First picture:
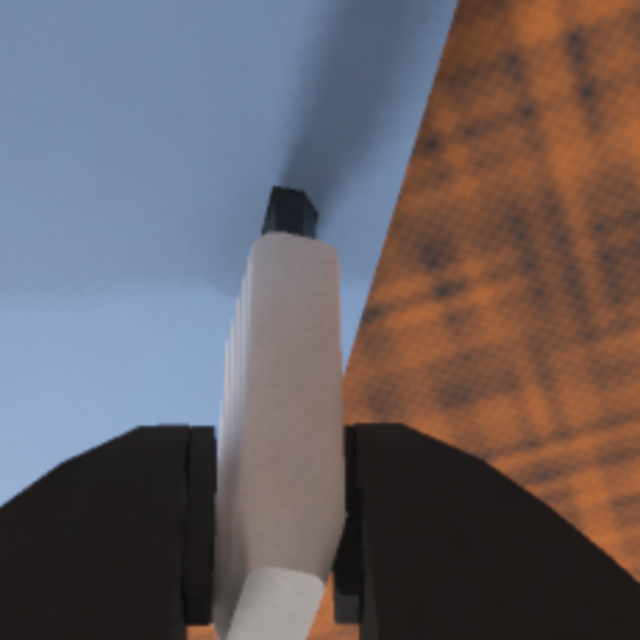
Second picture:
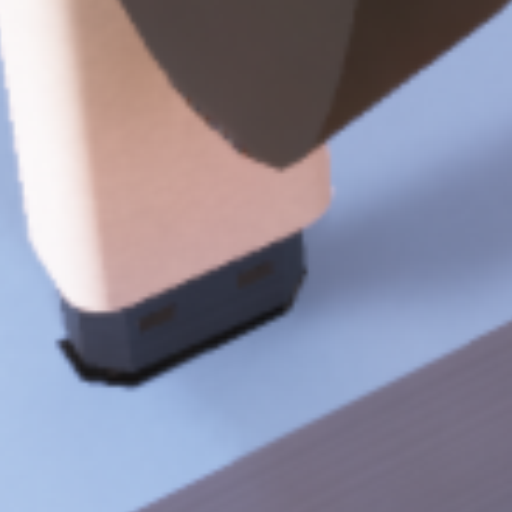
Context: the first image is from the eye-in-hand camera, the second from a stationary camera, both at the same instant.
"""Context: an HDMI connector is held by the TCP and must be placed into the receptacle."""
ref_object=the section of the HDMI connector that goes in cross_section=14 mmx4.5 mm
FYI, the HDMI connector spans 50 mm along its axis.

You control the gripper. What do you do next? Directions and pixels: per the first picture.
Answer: It's lined up and straight, so guide it straight in.
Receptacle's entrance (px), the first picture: [283, 252]
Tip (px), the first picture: [282, 251]
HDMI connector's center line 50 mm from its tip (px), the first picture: [272, 620]
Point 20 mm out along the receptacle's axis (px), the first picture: [283, 378]
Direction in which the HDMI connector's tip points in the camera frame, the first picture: [0.02, -0.71, 0.70]
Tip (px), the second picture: [192, 311]
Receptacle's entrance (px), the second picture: [190, 318]
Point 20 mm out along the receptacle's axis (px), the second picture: [165, 112]
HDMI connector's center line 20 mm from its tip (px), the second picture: [169, 97]
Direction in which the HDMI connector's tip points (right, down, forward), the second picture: [-0.05, 0.60, 0.80]
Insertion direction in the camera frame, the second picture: [-0.04, 0.58, 0.81]
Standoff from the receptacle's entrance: 0.3 mm
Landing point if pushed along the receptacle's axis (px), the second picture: [193, 314]
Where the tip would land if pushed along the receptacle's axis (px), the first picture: [282, 250]
